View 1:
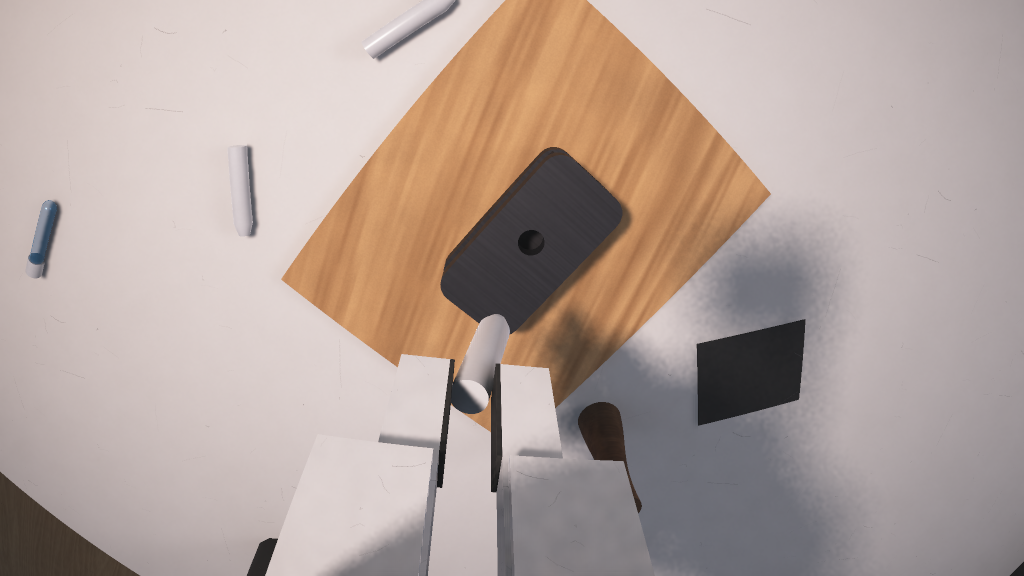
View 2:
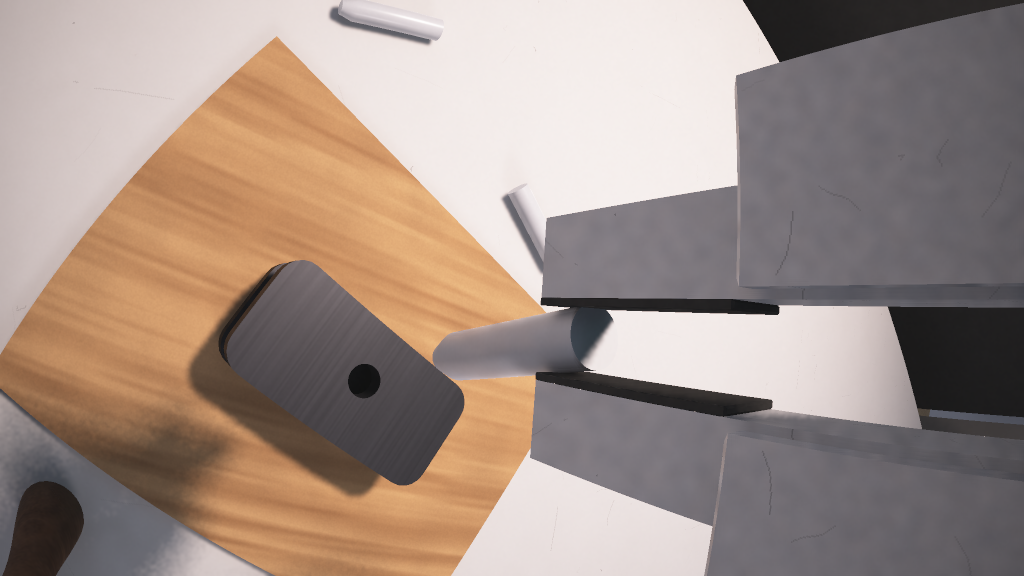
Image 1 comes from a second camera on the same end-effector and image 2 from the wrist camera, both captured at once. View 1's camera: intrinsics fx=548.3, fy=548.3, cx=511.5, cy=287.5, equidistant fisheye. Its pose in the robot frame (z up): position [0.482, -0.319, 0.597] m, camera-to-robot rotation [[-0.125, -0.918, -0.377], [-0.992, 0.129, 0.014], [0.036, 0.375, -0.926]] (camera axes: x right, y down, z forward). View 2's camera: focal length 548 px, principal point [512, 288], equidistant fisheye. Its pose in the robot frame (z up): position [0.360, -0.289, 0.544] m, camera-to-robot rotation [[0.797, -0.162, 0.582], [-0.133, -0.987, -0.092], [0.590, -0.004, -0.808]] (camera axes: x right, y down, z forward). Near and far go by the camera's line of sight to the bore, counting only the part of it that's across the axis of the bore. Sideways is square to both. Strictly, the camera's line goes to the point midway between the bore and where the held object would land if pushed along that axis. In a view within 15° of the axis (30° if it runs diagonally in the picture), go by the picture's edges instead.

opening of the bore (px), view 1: [531, 242]
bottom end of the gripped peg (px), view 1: [496, 322]
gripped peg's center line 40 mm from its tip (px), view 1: [470, 391]
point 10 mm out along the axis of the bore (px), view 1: [533, 250]
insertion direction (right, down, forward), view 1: [-0.04, -0.38, 0.93]
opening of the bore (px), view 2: [364, 381]
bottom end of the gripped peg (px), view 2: [444, 357]
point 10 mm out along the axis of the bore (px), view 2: [376, 386]
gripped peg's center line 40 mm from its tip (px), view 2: [582, 338]
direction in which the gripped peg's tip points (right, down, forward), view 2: [-0.59, 0.17, 0.79]
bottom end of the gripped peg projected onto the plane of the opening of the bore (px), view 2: [345, 335]
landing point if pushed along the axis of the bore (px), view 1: [495, 256]
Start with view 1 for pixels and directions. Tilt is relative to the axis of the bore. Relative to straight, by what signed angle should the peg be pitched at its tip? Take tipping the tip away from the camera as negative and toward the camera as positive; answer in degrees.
+2°
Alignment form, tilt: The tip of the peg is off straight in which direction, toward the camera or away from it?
The tip is off straight by 2° away from the camera.
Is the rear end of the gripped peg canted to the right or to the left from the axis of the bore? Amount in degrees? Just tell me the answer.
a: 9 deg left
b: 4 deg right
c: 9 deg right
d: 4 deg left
a
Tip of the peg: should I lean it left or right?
Left.
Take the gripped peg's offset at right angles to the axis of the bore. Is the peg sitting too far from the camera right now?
Yes
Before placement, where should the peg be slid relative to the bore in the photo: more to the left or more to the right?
It should be slid more to the right.
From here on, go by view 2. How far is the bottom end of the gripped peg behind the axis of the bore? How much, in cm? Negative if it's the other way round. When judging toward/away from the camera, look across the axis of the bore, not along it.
-1.06
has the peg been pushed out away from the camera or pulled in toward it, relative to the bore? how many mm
pulled in toward the camera, 10.6 mm
